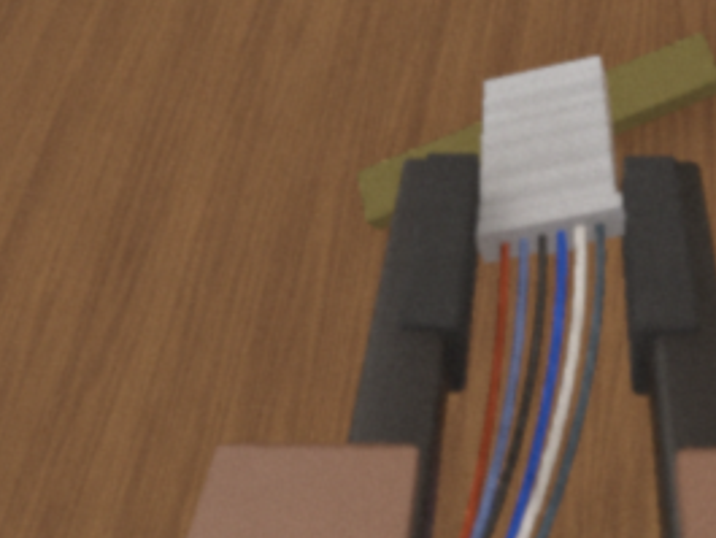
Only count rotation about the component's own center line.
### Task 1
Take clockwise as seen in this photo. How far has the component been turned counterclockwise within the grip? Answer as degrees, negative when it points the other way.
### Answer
15

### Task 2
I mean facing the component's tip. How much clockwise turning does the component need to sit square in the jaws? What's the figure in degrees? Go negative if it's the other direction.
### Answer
-15
